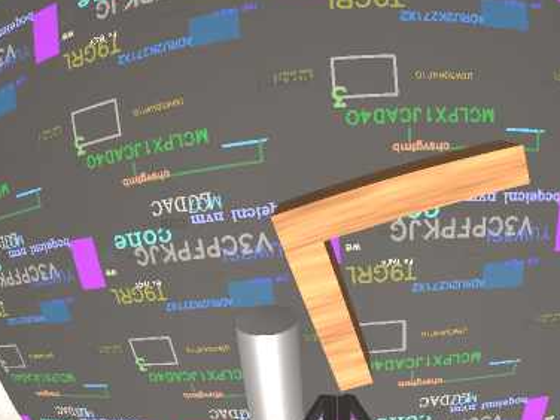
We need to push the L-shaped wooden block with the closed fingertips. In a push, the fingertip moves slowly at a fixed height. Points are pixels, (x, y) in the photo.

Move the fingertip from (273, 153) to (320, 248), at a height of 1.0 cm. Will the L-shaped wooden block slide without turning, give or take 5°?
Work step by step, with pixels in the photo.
In the photo, it goes mostly down.
The center of mass is at (371, 242). Projected to the push's height, it's at (370, 238).
The push's line passes left of the center of mass.
Pushing down, left of the center of mass, turns it counterclockwise.
Answer: No
